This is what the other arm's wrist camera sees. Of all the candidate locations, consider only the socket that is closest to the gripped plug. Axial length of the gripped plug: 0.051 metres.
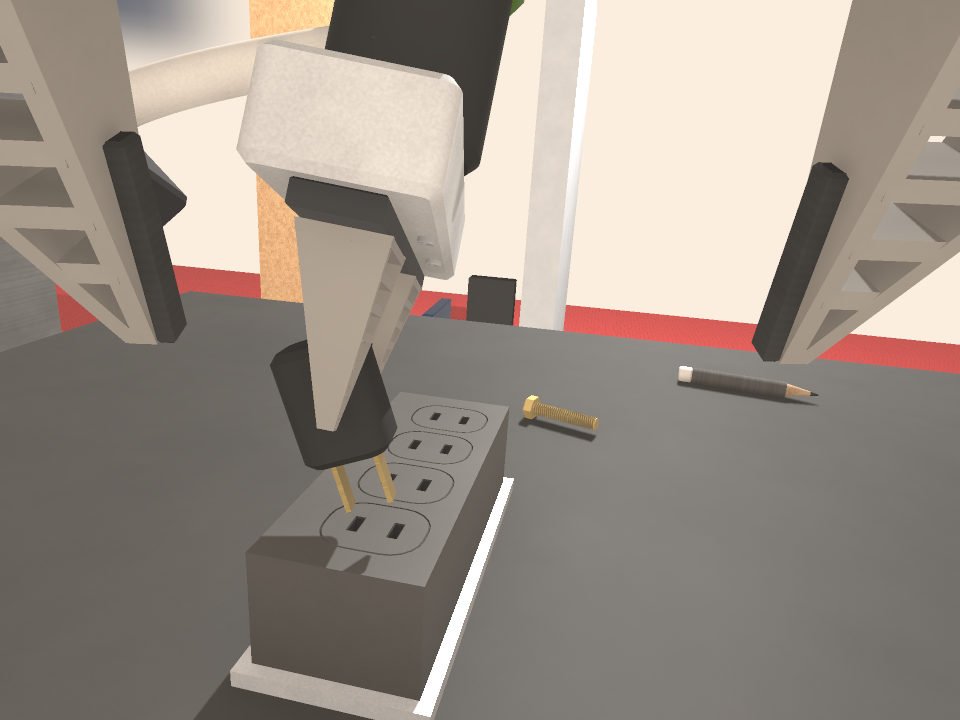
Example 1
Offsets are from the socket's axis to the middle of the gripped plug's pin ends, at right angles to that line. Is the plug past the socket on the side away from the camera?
No
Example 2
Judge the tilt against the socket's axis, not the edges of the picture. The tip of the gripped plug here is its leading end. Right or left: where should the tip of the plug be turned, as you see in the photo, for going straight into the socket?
left
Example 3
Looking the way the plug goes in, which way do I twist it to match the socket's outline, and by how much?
Clockwise, 11°
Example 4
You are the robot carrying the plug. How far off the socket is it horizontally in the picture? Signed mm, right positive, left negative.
-1.3 mm
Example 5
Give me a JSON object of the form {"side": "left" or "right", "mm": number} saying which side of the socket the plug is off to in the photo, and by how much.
{"side": "left", "mm": 1.3}
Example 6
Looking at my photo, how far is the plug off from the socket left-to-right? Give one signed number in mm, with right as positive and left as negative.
-1.3 mm
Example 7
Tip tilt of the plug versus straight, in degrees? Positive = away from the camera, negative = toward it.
-8°
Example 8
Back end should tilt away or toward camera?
toward
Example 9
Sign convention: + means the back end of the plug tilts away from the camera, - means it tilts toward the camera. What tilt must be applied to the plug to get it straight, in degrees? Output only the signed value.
-8
